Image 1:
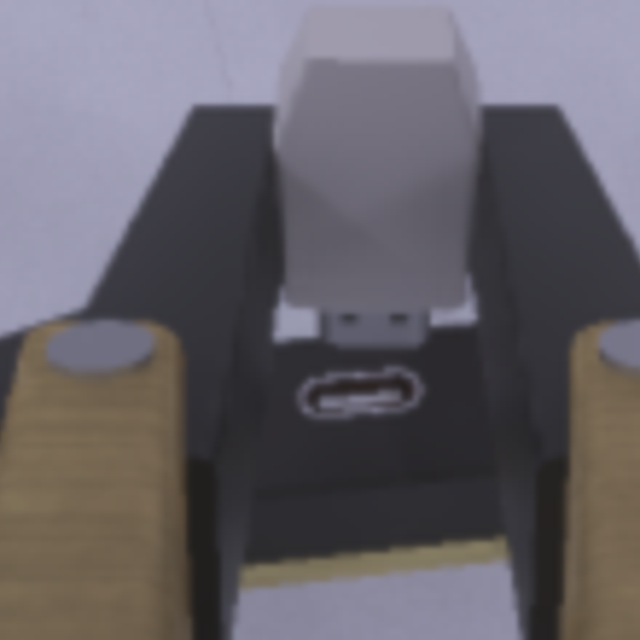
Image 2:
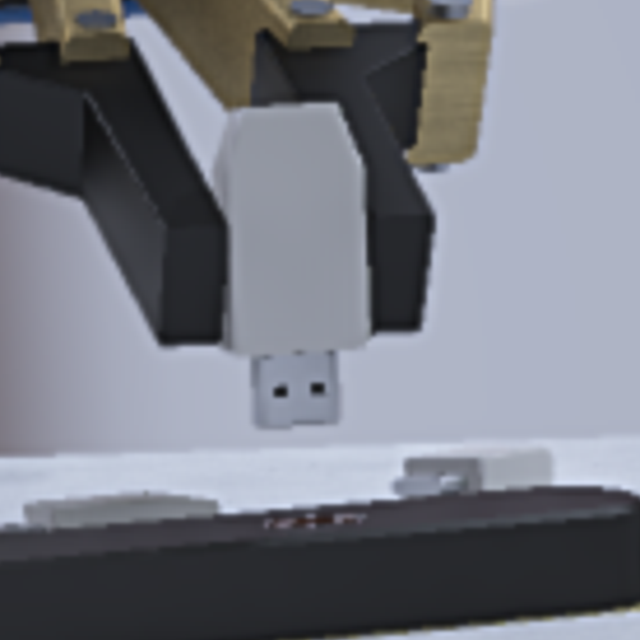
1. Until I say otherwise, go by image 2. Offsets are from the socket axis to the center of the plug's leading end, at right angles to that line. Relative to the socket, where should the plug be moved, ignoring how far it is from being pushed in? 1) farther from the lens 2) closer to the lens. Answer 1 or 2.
2
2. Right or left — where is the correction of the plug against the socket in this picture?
Right
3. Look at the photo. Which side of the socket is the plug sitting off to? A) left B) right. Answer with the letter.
A
